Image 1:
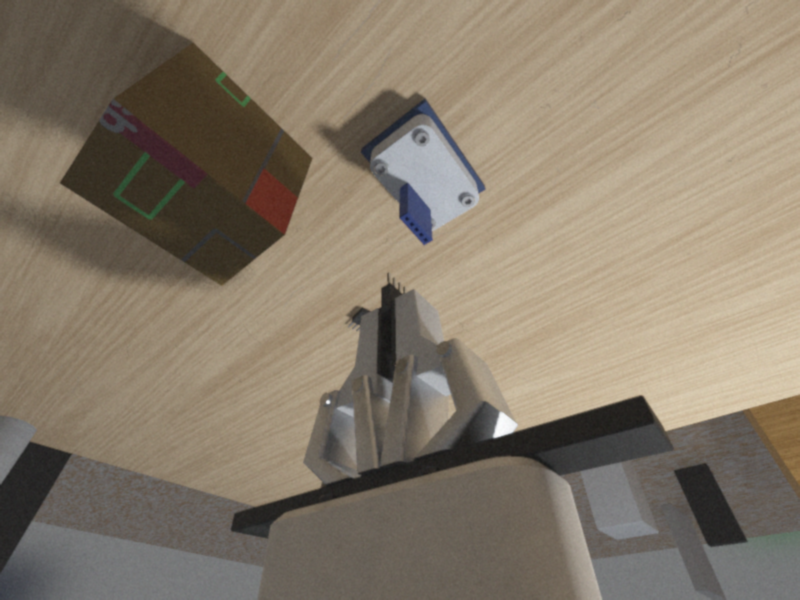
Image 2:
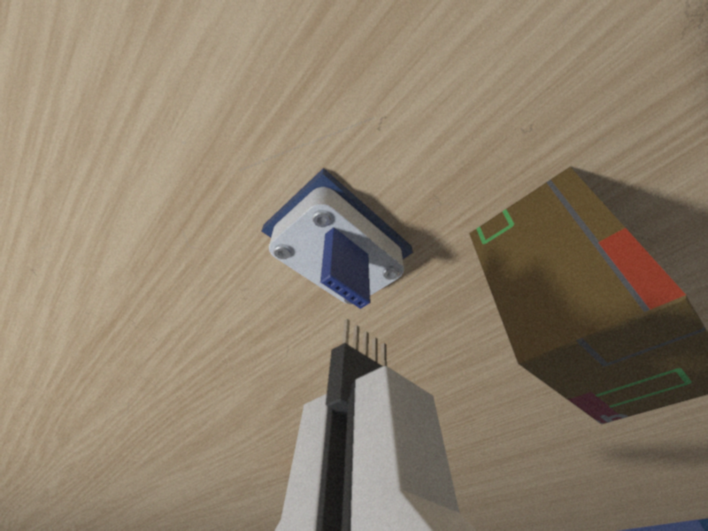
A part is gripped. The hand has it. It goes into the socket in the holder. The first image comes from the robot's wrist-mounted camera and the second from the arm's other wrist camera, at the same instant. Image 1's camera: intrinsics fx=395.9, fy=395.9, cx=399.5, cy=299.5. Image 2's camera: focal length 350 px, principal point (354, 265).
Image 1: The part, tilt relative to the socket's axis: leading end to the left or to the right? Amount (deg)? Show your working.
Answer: Leading end at (399, 282)
10 mm back along its center line: (400, 300)
If it were straight, that would be at (399, 300)
The difference has a component of 1.2 px to the right
At about 2.49 px/mm, that's 1.2 / 2.49 = 0.5 mm
Its rear end leans asin(0.5 / 10) = 3° that way, so its leading end points to the left
Answer: 3° left

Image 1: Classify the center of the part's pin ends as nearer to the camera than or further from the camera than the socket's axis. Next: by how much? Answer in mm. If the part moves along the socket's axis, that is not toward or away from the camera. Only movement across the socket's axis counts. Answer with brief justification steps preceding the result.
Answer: Image 1: leading end at (399, 282), socket at (416, 229)
Image 2: leading end at (366, 332), socket at (346, 293)
Let g be the gap along the axis, d the offset away from image 1's camera, and s the offset to the right in image 1
s ≈ -7.2 mm
In image 1 it looks 21.7 mm out along the axis: 0.59 g + 0.81 d + 0.03 s = 21.7
In image 2 it looks 10.0 mm out along the axis: 0.75 g - 0.65 d + 0.1 s = 10.0
Solving: g = 23.1 mm, d = 10.2 mm
Answer: 10.2 mm further

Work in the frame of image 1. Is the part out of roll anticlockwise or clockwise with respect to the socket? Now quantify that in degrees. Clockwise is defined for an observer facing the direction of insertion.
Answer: 0°
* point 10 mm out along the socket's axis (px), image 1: (416, 243)
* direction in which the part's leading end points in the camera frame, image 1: [-0.03, -0.72, 0.69]
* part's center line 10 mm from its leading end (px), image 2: (365, 367)
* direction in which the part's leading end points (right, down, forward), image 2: [0.05, -0.69, 0.72]
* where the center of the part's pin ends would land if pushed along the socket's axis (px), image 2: (364, 270)
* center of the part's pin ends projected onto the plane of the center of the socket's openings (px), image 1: (400, 248)
